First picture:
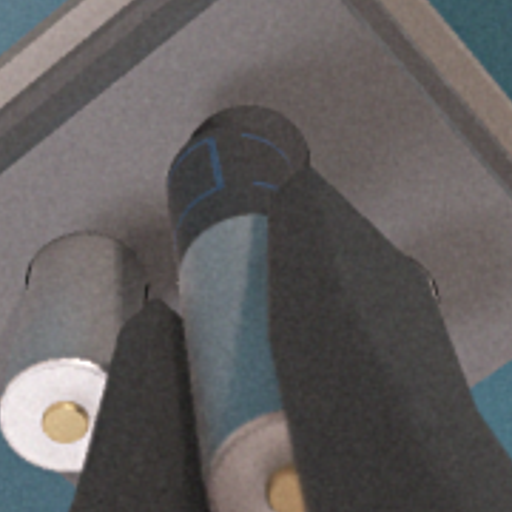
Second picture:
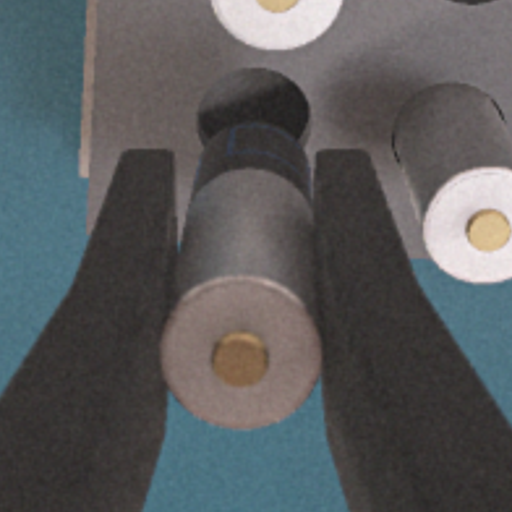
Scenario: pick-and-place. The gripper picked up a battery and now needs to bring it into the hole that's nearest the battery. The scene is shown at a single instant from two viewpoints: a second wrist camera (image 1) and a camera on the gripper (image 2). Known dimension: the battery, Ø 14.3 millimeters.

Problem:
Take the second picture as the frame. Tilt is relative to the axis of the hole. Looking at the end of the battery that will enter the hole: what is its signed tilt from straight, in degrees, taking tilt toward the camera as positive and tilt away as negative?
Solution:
-6°
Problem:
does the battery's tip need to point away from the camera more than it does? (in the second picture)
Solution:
no
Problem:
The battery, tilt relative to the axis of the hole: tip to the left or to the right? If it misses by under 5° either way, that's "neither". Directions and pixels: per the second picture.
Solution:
neither
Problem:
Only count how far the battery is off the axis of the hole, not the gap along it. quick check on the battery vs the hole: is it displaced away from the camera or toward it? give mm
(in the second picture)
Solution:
away from the camera, 3 mm
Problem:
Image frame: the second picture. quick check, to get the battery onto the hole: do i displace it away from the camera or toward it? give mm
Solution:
toward the camera, 3 mm
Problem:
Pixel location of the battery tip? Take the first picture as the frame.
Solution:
x=229, y=181
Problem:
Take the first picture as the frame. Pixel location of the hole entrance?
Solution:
x=247, y=163
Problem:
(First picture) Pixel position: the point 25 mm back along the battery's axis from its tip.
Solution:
x=256, y=307
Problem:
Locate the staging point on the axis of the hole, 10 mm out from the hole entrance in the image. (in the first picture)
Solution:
x=249, y=202
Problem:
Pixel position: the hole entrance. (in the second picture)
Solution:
x=254, y=122
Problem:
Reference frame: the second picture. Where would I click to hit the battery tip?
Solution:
x=253, y=175
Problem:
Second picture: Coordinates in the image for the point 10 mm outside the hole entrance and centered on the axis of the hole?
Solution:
x=255, y=151
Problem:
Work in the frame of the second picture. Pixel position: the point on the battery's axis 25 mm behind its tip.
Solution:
x=248, y=249
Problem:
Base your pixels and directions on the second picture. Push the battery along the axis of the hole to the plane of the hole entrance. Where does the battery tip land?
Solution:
x=253, y=145
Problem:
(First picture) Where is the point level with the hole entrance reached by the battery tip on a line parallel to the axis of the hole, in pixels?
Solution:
x=228, y=144
